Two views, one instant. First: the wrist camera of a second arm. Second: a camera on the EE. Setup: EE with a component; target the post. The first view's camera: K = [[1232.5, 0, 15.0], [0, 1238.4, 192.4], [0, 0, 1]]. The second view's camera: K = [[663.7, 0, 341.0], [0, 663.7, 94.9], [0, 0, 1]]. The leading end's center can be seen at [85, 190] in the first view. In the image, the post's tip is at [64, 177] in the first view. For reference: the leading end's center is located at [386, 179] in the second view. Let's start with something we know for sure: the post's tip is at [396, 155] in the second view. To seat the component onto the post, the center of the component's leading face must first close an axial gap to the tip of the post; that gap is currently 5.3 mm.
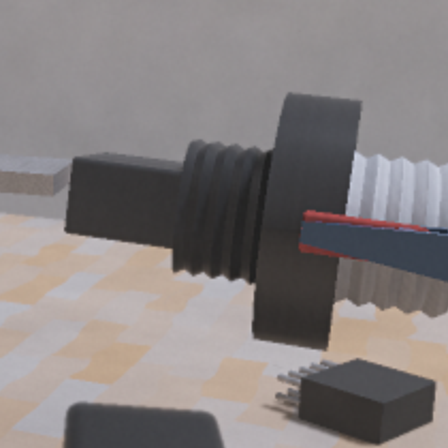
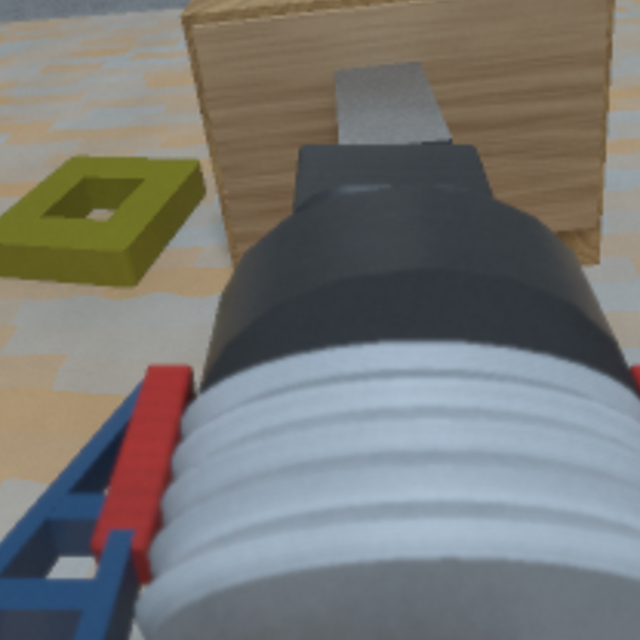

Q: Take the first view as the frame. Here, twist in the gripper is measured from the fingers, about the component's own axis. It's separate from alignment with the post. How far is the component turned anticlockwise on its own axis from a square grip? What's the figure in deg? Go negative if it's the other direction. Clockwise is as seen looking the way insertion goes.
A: 0
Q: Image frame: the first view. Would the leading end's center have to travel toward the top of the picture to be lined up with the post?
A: Yes
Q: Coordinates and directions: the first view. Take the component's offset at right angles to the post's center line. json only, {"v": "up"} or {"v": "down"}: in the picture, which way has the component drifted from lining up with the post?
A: {"v": "down"}
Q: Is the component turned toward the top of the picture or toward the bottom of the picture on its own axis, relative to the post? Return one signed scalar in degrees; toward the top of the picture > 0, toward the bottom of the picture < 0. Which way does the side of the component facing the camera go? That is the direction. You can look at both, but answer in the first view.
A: +6
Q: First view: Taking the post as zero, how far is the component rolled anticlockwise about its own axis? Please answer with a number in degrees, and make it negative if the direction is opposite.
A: -6
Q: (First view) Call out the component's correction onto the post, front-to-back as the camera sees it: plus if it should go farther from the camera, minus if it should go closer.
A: +2.2 mm
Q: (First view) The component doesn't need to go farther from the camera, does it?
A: Yes, it does.
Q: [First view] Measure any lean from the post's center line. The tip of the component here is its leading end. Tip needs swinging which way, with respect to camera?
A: Toward the camera.
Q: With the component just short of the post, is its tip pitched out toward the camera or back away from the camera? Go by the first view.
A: Back away from the camera
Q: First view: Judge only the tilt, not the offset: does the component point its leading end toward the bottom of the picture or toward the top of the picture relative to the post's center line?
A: Up
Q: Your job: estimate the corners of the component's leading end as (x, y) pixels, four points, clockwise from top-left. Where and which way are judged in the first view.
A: [72, 156], [105, 151], [97, 220], [63, 233]
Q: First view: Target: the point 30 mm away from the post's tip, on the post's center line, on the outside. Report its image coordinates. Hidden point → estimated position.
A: [206, 188]
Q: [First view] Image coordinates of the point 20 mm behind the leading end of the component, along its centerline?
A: [180, 203]
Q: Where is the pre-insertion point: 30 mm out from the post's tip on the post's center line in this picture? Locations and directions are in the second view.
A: [418, 250]
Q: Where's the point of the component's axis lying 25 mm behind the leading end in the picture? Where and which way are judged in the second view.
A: [396, 271]
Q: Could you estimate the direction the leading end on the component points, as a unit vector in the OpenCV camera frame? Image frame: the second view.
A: [0.00, -0.44, 0.90]
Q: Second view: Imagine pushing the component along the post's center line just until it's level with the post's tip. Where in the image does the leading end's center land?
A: [384, 165]
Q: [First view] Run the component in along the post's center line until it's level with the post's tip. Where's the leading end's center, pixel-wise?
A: [61, 188]
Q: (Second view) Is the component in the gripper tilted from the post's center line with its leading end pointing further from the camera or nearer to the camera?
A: Nearer
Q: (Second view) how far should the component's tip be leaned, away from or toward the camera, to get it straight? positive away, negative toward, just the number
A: +3°
